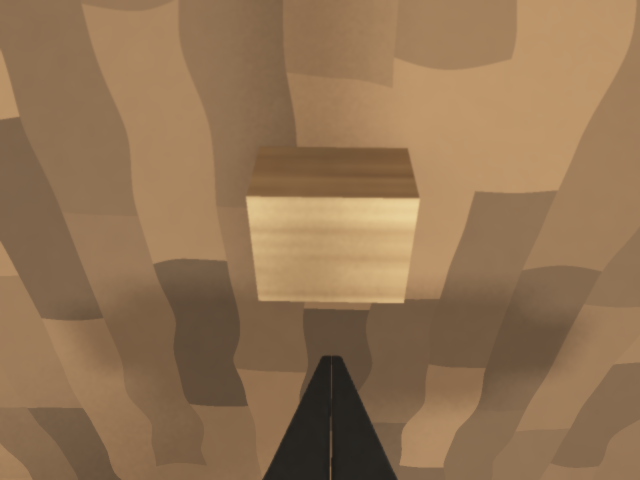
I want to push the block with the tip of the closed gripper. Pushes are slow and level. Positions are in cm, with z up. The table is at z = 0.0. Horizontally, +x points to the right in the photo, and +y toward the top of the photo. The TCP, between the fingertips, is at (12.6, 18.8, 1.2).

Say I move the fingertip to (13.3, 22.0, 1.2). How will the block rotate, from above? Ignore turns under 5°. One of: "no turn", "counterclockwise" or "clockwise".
counterclockwise

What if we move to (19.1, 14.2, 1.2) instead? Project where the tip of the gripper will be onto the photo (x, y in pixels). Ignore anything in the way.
(538, 459)

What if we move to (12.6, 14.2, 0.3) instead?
(329, 427)

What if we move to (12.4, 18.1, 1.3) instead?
(323, 385)

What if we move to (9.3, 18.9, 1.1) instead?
(202, 355)

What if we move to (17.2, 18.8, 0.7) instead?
(508, 351)
